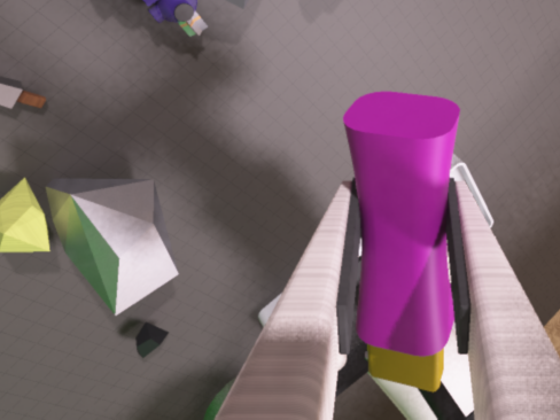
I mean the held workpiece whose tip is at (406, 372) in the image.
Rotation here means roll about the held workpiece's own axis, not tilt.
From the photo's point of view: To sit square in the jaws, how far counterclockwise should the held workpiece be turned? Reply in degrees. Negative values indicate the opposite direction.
+16

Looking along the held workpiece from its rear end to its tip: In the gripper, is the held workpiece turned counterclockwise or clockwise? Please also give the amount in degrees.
Clockwise, 16 deg

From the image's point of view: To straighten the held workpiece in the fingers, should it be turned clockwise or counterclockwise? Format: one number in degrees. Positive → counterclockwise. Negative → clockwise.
+16

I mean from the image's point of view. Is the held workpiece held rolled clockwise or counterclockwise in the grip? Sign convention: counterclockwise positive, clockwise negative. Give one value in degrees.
-16
